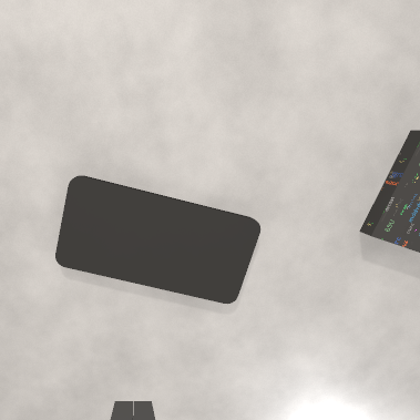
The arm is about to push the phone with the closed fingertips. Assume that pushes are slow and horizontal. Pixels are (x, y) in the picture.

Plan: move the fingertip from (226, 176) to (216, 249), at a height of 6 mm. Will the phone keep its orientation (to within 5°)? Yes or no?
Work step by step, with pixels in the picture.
In the picture, it goes mostly down.
The center of mass is at (156, 242).
The push's line passes right of the center of mass.
Pushing down, right of the center of mass, turns it clockwise.
Answer: No
